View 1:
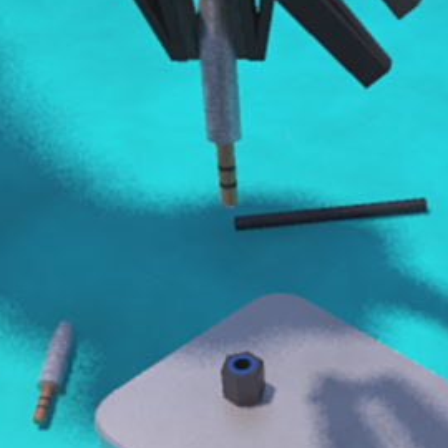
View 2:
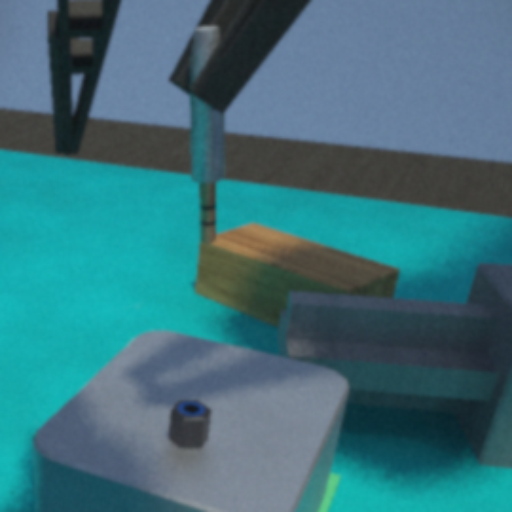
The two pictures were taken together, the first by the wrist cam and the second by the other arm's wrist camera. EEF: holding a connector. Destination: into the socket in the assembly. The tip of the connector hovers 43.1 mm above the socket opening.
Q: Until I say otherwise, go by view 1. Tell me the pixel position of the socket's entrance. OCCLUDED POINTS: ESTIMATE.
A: (242,364)
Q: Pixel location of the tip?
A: (229,204)
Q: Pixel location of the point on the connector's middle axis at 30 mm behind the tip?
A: (217,52)
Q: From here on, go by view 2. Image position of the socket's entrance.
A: (191,408)
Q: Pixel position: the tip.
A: (208,241)
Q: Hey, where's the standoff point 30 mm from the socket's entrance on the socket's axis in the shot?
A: (202,296)
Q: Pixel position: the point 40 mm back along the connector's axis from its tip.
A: (206,41)
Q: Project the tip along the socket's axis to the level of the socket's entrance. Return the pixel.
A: (191,408)
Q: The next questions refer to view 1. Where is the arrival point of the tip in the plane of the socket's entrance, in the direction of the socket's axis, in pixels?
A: (241,364)
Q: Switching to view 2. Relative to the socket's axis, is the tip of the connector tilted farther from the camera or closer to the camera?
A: farther
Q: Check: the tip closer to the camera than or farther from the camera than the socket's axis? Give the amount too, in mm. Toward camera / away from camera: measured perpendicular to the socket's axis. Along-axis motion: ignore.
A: closer, 0.1 mm
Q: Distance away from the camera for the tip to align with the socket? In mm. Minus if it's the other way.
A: 0.1
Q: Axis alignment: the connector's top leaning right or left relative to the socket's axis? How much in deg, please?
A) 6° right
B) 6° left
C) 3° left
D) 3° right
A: B
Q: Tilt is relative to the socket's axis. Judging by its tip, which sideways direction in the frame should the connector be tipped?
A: Left
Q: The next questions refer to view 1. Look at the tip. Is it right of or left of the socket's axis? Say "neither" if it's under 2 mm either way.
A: neither
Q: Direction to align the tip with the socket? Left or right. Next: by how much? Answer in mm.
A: right, 0.1 mm
